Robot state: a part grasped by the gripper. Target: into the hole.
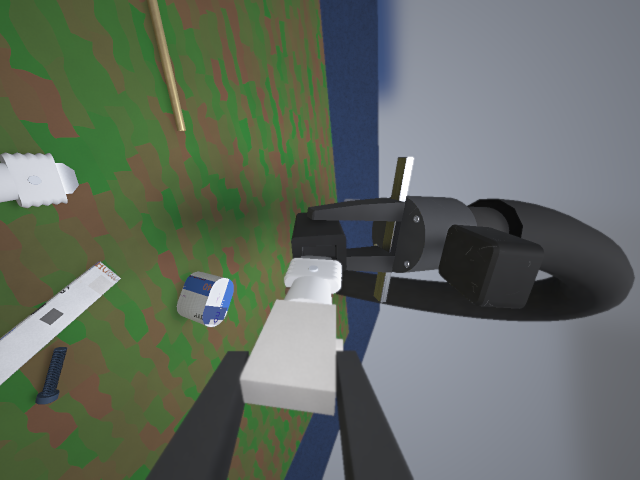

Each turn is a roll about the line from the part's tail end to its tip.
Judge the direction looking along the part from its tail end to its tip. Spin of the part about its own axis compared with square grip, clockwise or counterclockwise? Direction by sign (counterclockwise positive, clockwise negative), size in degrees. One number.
0
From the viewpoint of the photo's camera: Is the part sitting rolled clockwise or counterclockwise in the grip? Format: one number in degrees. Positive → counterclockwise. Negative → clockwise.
0
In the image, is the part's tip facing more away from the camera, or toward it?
away
